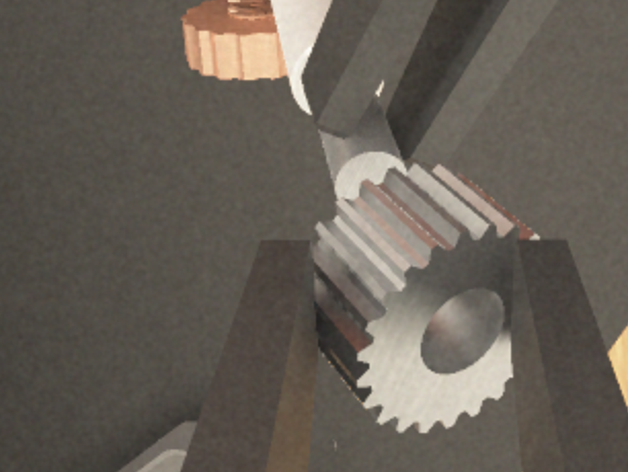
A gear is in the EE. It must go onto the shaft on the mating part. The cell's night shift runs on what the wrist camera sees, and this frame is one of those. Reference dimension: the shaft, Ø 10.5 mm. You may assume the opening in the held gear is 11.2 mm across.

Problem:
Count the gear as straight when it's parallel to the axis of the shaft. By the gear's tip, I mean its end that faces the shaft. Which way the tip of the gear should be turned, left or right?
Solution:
It should be turned to the right.
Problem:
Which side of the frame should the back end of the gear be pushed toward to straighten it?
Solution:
Left
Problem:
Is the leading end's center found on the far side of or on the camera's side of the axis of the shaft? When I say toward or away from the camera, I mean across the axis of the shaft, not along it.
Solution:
camera's side
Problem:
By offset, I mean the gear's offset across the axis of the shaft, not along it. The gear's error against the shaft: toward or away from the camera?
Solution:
Toward
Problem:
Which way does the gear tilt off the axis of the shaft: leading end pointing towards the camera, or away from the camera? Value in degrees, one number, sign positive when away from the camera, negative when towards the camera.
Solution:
-5
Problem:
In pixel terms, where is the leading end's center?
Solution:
(393, 262)
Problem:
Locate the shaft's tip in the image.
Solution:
(372, 183)
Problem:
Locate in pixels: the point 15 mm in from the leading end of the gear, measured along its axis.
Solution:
(462, 330)
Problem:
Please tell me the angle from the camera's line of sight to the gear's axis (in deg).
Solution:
46 degrees
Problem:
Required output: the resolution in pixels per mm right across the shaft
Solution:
7.1
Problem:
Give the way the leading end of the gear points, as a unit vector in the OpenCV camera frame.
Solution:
[-0.52, -0.40, 0.76]
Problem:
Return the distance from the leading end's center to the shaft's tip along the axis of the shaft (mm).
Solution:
22 mm
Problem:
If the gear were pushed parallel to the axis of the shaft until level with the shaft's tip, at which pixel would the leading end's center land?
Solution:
(364, 171)
